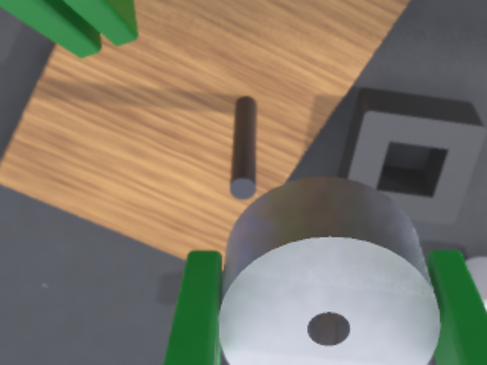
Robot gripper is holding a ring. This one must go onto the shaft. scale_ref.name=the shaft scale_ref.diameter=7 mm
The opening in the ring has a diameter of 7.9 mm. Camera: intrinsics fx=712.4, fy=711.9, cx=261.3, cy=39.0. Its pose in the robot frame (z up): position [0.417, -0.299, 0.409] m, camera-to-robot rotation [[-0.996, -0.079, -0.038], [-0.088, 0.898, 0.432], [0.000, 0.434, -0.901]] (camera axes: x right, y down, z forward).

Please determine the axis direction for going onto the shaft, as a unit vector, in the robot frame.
[0.00, 0.00, -1.00]

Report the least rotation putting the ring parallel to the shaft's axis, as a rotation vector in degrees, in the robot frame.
[-5, -2, 0]

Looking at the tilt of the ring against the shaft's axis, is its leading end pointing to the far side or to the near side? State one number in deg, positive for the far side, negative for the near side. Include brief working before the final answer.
Leading end at (322, 259)
10 mm back along its center line: (325, 292)
If it were straight, that would be at (326, 296)
The difference has a component of 3.1 px to the near side
At about 3.81 px/mm, that's 3.1 / 3.81 = 0.8 mm
Its rear end leans asin(0.8 / 10) = 5° that way, so its leading end points to the far side
Final answer: 5

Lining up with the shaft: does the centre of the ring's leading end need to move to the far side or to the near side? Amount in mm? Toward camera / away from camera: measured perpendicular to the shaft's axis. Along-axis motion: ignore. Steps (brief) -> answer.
Leading end at (322, 259), shaft at (242, 189)
Gap along the axis ≈ 37.0 mm
Pushed straight on, it lands at (311, 156)
Its miss has a component of 30.9 px to the near side
Scale that way ≈ 3.17 px/mm
Offset = 30.9 / 3.17 = 9.7 mm
Final answer: 9.7 mm to the far side

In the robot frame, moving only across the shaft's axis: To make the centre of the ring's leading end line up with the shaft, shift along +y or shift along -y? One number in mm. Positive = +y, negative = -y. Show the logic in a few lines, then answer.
Move right ≈ -17.9 mm, along [-0.99, -0.12, 0.00]
Move to the far side ≈ 9.7 mm, along [-0.12, 0.99, 0.00]
y: -17.9 × -0.12 + 9.7 × 0.99 = 11.8 mm
Final answer: 11.8

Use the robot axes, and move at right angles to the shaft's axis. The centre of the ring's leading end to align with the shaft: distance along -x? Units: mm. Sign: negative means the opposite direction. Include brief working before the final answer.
Move right ≈ -17.9 mm, along [-0.99, -0.12, 0.00]
Move to the far side ≈ 9.7 mm, along [-0.12, 0.99, 0.00]
x: -17.9 × -0.99 + 9.7 × -0.12 = 16.6 mm
Final answer: -16.6

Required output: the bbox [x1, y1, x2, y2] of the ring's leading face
[225, 176, 419, 335]

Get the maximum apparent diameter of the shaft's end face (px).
27

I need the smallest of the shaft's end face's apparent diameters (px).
21

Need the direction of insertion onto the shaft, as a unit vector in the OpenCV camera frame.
[0.00, -0.43, 0.90]

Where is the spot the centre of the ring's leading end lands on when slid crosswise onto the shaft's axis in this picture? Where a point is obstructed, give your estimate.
(238, 296)
